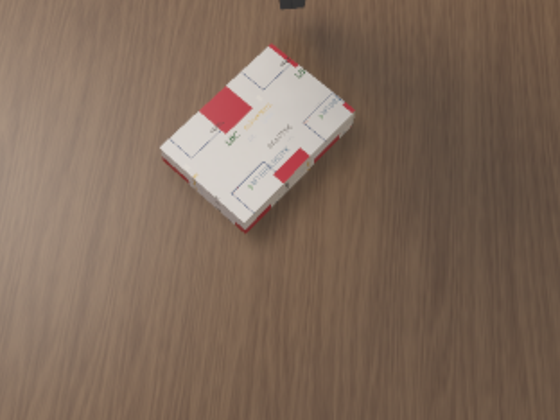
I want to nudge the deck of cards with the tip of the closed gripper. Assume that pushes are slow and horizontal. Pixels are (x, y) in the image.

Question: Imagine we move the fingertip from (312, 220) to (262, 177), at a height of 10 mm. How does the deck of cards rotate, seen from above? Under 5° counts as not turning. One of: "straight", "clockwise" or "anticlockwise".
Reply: clockwise
